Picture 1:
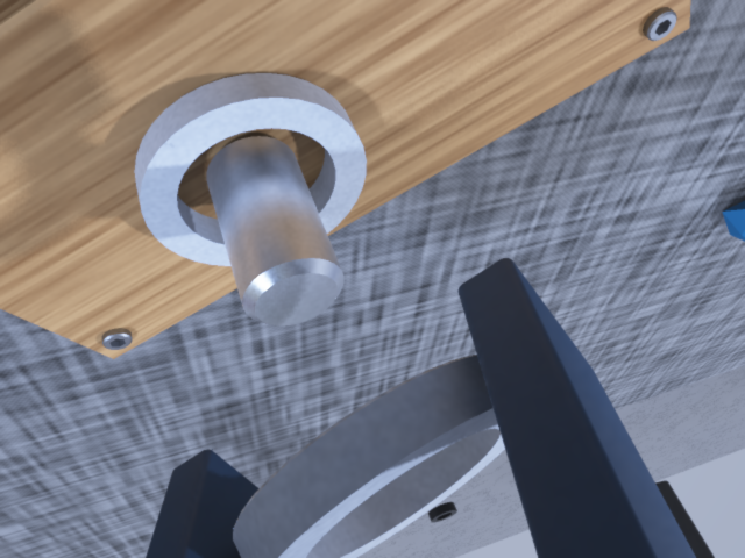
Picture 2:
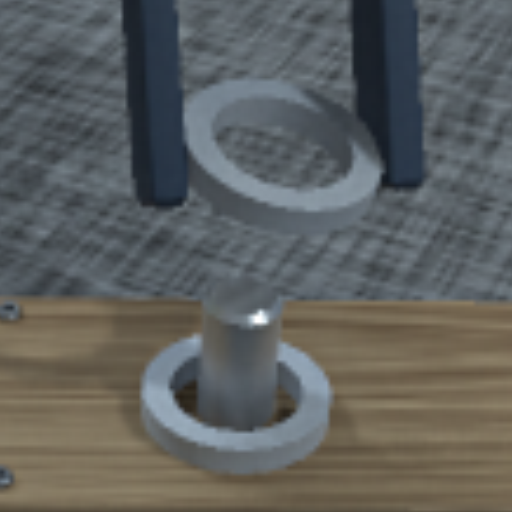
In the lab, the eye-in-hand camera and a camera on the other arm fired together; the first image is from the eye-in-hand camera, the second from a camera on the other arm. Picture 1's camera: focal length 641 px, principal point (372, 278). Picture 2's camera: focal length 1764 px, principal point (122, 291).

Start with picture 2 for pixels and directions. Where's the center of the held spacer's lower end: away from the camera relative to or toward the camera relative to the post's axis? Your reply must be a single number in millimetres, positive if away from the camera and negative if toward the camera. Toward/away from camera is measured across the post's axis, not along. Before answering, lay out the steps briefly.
Picture 2: leading end at (274, 168), post at (243, 295)
Picture 1: leading end at (377, 452), post at (297, 300)
Let g be the gap along the axis, d the offset away from picture 2's camera, and s the offset to the right in picture 2
s ≈ 3.0 mm
In picture 2 it looks 18.9 mm out along the axis: 0.82 g + 0.58 d = 18.9
In picture 1 it looks 16.1 mm out along the axis: 0.83 g - 0.54 d - 0.11 s = 16.1
Solving: g = 21.4 mm, d = 2.4 mm
Answer: 2.4
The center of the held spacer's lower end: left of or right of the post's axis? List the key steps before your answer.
Leading end at (274, 168), post at (243, 295)
Gap along the axis ≈ 21.4 mm
Pushed straight on, it lands at (264, 287)
Its miss has a component of 19.9 px right
Scale that way ≈ 6.55 px/mm
Offset = 19.9 / 6.55 = 3.0 mm
Answer: right
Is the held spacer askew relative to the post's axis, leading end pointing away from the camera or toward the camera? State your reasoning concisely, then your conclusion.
If it were straight, the held spacer would be seen about 59° from end-on
It's seen about 53° from end-on
Its back end leans 59 - 53 = 6° toward the camera, so its leading end points away from the camera
Answer: away
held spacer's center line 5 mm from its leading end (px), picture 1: (406, 498)
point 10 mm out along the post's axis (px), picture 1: (322, 373)
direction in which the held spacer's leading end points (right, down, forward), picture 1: [-0.53, -0.72, 0.45]
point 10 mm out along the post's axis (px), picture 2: (247, 240)
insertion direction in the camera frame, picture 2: [-0.02, 0.81, 0.58]
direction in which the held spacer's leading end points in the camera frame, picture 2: [-0.20, 0.72, 0.67]
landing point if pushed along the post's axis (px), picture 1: (313, 279)
